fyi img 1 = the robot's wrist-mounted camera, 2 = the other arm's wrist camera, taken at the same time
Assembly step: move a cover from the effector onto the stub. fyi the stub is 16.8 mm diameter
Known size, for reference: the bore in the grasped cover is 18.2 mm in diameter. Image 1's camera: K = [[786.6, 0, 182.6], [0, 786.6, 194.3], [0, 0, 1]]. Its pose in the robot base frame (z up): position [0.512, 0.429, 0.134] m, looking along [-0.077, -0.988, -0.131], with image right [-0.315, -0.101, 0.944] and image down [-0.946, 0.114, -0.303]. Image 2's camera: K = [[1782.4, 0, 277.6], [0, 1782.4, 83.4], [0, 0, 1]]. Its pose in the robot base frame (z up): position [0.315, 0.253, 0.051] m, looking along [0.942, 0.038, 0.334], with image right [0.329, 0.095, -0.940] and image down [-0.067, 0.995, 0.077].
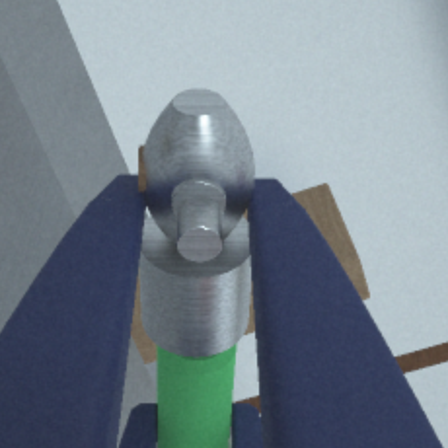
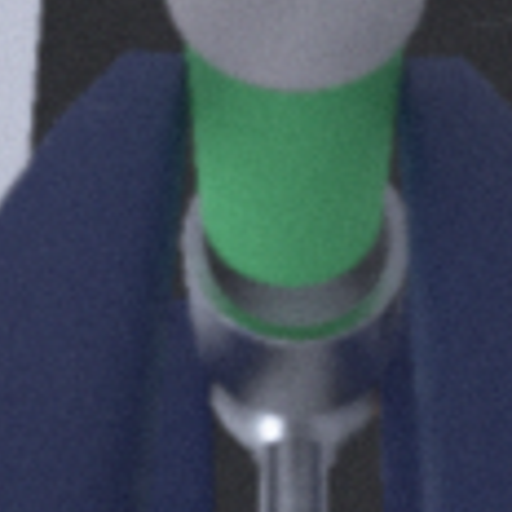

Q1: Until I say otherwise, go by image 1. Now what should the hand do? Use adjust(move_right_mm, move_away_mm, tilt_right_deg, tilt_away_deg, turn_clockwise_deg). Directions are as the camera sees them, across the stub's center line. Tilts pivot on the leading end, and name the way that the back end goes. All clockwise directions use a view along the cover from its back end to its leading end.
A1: adjust(0.5, 0.0, 0, 0, 0)

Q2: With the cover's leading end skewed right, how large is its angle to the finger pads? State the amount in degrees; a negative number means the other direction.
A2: 0
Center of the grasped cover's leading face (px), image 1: (194, 316)
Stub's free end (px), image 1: (196, 336)
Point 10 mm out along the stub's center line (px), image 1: (197, 302)
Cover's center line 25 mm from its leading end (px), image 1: (196, 221)
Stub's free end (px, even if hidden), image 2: (291, 211)
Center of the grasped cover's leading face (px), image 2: (296, 238)
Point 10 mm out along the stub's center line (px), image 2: (291, 254)
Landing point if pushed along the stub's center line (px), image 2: (297, 211)
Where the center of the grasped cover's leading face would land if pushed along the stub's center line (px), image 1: (194, 336)

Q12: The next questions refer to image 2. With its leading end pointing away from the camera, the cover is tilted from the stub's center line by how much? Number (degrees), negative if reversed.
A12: 0

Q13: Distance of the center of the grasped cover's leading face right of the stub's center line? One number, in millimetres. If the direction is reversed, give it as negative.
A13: 0.5
